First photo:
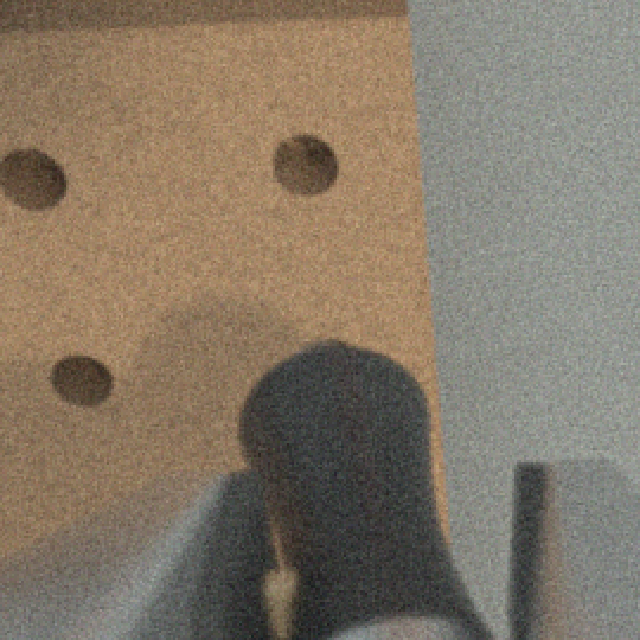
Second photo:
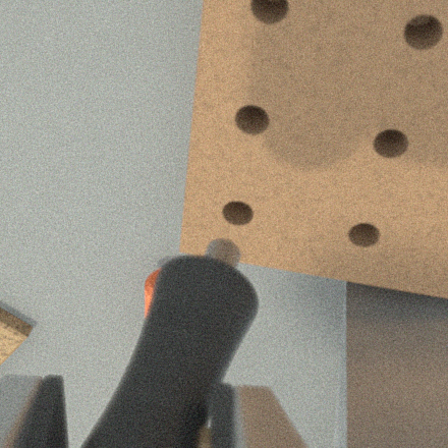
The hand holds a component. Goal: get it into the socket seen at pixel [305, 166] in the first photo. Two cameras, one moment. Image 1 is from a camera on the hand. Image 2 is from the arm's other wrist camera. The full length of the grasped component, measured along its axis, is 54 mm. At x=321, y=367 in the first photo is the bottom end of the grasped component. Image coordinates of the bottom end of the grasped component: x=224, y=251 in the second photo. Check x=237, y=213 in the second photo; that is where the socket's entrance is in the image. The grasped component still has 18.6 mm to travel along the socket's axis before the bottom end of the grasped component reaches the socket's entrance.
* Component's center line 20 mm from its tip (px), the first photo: x=356, y=515
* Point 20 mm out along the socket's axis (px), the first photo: x=303, y=282
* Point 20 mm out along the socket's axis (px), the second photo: x=220, y=298
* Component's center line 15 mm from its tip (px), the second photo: x=192, y=329
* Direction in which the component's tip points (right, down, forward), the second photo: [0.21, -0.52, 0.83]
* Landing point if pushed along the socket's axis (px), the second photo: x=240, y=175
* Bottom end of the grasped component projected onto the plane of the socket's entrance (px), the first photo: x=322, y=254
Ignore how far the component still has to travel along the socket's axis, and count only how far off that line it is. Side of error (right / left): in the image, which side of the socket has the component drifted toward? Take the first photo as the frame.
Right
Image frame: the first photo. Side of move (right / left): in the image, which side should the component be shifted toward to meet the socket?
Left
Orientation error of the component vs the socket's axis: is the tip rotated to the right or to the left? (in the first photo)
Left
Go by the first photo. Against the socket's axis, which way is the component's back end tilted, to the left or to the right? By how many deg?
7° right
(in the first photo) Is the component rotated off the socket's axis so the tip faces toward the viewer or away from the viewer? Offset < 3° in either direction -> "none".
none
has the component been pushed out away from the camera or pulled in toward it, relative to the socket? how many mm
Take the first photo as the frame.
pushed out away from the camera, 8.0 mm
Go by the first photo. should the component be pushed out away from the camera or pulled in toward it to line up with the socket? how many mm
pulled in toward the camera, 8.0 mm
